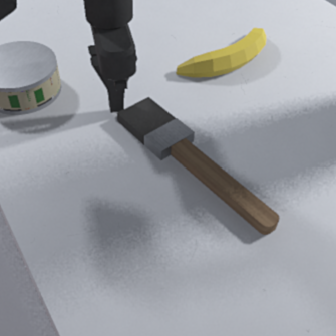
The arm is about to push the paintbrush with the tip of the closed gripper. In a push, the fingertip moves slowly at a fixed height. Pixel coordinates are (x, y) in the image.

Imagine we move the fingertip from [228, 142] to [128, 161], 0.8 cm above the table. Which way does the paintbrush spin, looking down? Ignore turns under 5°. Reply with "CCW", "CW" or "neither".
CW
